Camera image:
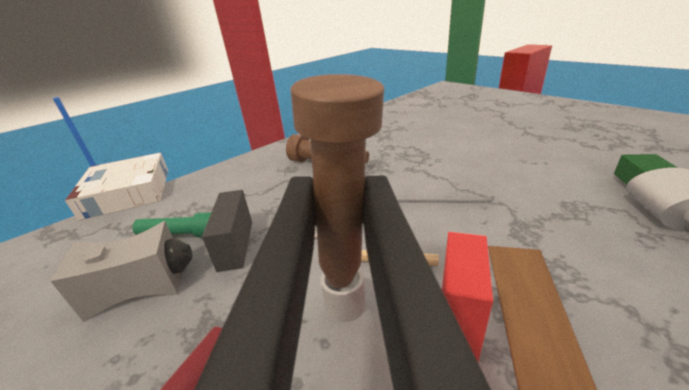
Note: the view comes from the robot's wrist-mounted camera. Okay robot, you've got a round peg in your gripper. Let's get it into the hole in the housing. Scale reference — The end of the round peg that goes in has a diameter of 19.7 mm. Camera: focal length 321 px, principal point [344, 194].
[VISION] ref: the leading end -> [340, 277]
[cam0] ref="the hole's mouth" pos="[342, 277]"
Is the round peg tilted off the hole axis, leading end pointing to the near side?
no

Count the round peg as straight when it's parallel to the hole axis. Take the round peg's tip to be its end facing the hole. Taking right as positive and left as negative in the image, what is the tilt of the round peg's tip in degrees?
-4°

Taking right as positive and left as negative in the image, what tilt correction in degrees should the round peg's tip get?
4°

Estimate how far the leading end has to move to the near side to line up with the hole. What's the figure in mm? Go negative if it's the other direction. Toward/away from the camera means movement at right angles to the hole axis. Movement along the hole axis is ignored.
-19.2

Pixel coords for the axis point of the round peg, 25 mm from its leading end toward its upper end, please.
[339, 238]

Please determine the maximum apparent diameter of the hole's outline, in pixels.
36

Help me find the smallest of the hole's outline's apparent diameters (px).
26

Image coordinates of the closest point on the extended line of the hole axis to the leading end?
[338, 250]

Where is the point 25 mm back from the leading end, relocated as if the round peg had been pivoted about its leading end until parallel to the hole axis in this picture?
[335, 237]

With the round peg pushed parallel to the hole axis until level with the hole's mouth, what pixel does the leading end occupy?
[343, 305]
